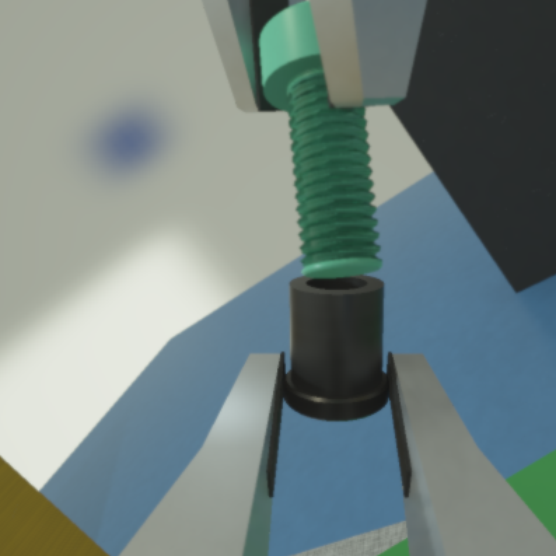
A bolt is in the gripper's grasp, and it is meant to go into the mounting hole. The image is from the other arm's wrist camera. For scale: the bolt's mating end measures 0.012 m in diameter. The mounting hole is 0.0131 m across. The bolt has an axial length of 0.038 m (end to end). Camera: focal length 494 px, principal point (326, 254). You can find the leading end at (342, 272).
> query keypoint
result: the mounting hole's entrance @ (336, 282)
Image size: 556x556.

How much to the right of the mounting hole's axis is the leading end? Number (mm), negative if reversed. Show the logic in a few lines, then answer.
Leading end at (342, 272), mounting hole at (336, 282)
Gap along the axis ≈ 9.2 mm
Pushed straight in, it lands at (342, 333)
Its miss has a component of 5.6 px right
Scale that way ≈ 5.6 px/mm
Offset = 5.6 / 5.6 = 1.0 mm
Answer: 1.0
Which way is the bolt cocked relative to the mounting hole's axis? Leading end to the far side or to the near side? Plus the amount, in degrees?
Near side, 20°
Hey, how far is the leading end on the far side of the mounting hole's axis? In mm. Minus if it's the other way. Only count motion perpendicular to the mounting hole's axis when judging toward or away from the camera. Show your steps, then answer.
Leading end at (342, 272), mounting hole at (336, 282)
Gap along the axis ≈ 9.2 mm
Pushed straight in, it lands at (342, 333)
Its miss has a component of 49.3 px to the near side
Scale that way ≈ 1.5 px/mm
Offset = 49.3 / 1.5 = 32.9 mm
Answer: -32.9
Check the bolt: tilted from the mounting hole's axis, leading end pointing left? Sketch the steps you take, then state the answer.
Leading end at (342, 272)
30 mm back along its center line: (323, 79)
If it were straight, that would be at (343, 50)
The difference has a component of 21.1 px left
At about 6.99 px/mm, that's 21.1 / 6.99 = 3.0 mm
Its back end leans asin(3.0 / 30) = 6° that way, so its leading end points right
Answer: No
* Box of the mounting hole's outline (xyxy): [305, 276, 367, 290]
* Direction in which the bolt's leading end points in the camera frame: [0.09, 0.98, -0.18]
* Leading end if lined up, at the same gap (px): (336, 239)
